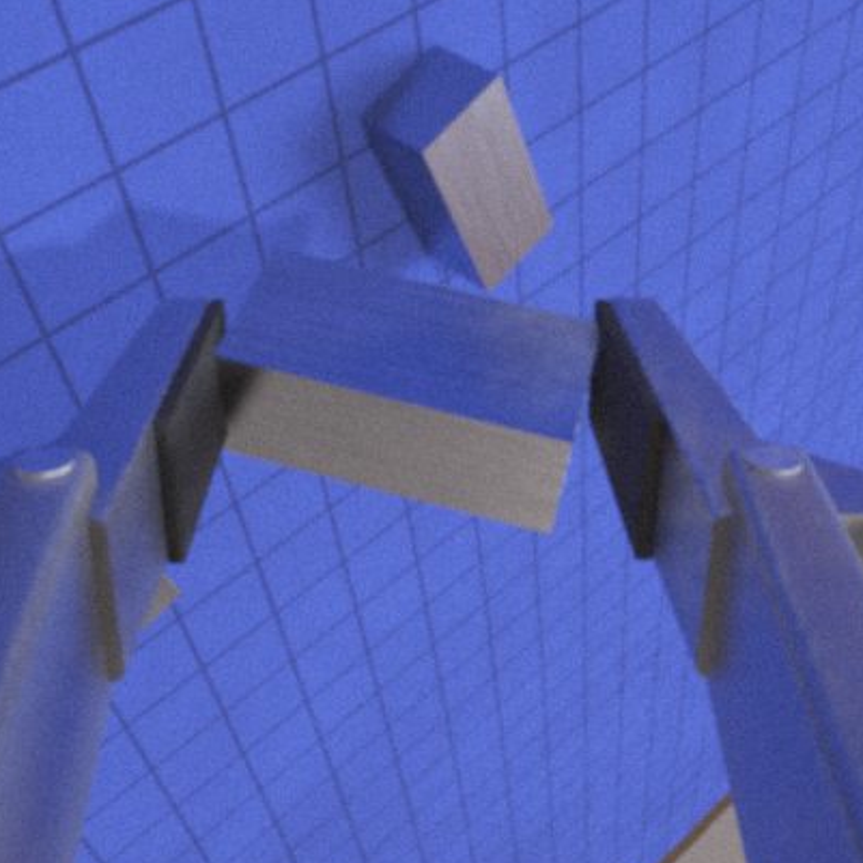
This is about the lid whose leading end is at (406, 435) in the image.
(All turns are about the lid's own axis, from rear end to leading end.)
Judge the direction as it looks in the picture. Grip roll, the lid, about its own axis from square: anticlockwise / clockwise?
Clockwise

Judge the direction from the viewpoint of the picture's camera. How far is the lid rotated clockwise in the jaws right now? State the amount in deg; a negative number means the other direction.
16

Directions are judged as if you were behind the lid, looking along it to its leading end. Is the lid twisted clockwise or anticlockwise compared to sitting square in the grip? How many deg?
Clockwise, 16 degrees

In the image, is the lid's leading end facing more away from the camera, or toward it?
Away
